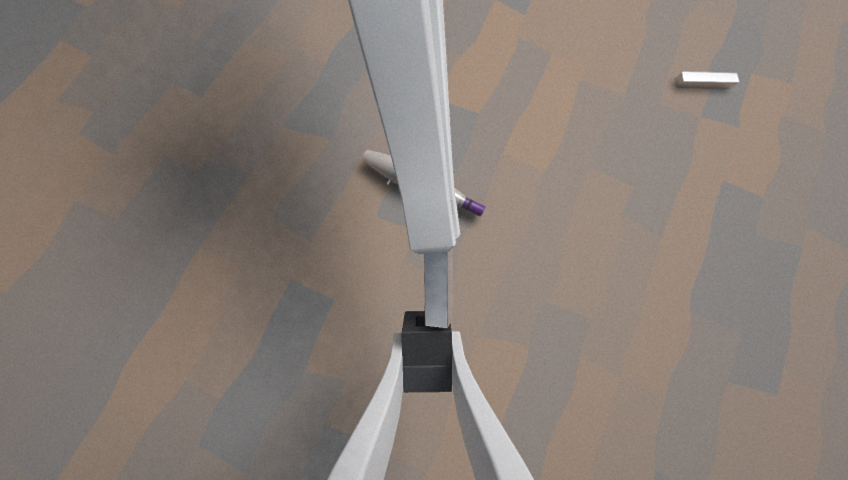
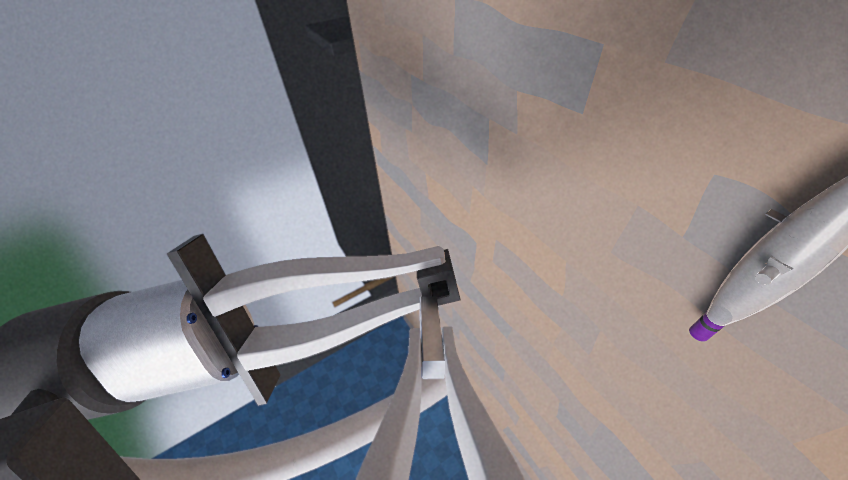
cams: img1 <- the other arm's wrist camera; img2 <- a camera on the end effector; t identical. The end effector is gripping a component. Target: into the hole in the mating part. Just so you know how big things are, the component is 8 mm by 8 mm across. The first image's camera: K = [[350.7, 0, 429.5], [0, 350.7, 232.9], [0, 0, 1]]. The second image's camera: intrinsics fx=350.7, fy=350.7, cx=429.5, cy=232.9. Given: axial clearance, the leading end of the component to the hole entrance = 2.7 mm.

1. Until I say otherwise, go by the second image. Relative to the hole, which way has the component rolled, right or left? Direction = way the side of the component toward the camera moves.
right
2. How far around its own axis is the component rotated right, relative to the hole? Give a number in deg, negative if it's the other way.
15
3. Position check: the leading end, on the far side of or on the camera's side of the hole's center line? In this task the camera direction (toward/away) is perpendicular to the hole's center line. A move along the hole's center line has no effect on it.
far side
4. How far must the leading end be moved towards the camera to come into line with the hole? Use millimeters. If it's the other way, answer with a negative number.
5.1
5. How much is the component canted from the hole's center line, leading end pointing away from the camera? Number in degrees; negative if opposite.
0
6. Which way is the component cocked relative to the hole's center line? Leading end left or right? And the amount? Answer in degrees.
0°
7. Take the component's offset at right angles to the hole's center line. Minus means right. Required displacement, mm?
-5.9 mm
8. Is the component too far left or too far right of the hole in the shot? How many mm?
Left, 5.9 mm
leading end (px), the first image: (438, 321)
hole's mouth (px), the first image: (426, 320)
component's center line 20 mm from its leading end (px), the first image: (438, 266)
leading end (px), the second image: (428, 303)
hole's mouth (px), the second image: (439, 289)
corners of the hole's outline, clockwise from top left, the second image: (428, 284), (445, 280), (449, 295), (432, 299)
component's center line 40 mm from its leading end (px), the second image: (433, 366)
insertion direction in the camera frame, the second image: [-0.05, -0.37, 0.93]
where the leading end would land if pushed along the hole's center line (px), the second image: (427, 300)
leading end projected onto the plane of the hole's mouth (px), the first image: (438, 328)
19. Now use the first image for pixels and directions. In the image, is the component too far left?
No
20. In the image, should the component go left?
Yes
